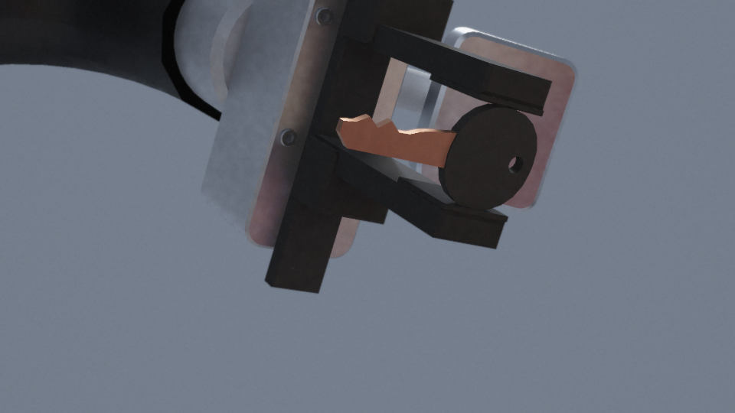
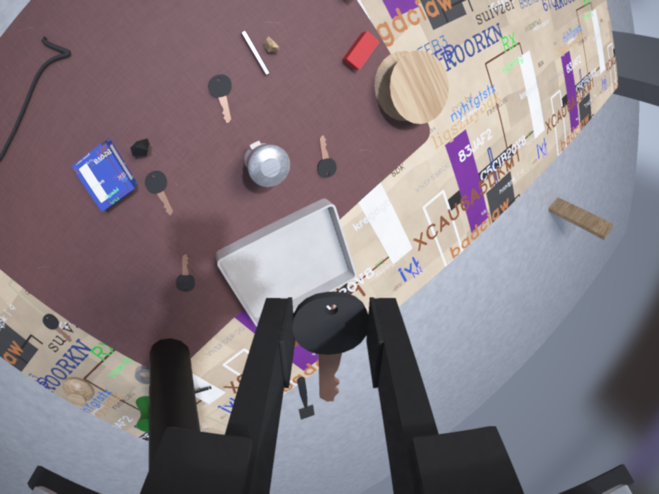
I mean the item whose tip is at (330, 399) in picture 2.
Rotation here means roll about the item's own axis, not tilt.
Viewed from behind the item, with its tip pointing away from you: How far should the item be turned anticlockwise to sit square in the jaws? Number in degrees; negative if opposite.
-4.9

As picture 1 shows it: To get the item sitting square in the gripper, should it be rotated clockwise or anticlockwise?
Anticlockwise

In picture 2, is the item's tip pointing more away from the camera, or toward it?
Away
